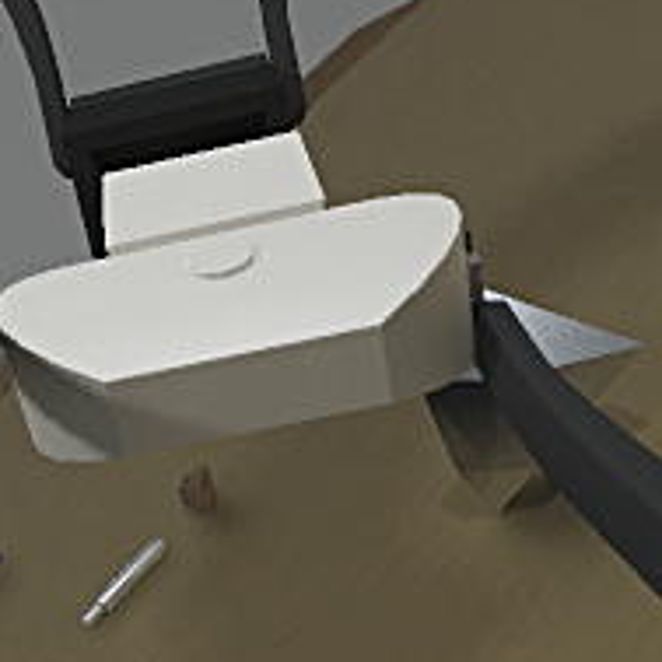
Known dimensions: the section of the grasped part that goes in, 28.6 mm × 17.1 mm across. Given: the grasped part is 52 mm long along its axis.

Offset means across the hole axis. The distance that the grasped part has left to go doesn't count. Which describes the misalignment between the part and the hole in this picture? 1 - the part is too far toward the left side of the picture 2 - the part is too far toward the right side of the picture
2
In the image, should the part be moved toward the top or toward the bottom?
Bottom
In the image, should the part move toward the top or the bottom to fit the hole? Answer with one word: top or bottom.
bottom
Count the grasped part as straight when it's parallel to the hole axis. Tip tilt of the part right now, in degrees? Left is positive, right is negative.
+2°
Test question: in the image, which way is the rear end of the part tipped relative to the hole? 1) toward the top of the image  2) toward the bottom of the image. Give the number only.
2
